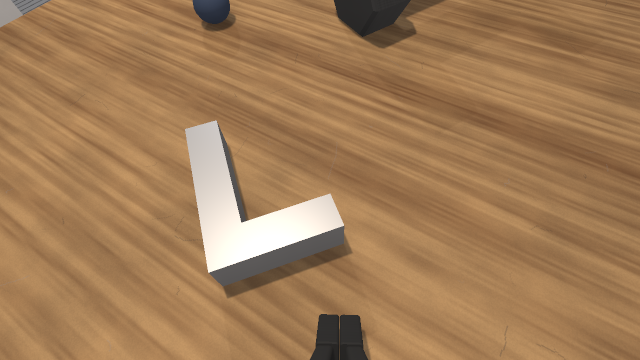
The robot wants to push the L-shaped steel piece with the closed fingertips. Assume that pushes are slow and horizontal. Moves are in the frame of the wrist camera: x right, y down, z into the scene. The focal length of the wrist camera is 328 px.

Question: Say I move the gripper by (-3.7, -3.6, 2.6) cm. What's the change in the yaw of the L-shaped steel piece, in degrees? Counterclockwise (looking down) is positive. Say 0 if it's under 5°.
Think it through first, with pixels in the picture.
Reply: The push goes from (339, 327) to (269, 241).
In the picture, it goes mostly up.
The center of mass is at (243, 207).
The push's line passes through the center of mass.
Pushing up, through the center of mass, slides it with almost no turn.
Answer: 0

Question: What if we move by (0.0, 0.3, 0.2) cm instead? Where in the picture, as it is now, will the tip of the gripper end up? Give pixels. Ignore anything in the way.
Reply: (339, 332)

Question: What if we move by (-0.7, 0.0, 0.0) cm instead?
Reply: (324, 328)

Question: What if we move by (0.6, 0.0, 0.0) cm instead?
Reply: (352, 327)

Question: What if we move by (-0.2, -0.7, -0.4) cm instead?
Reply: (335, 317)

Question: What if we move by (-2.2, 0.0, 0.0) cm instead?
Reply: (292, 327)

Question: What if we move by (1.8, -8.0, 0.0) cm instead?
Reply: (378, 159)
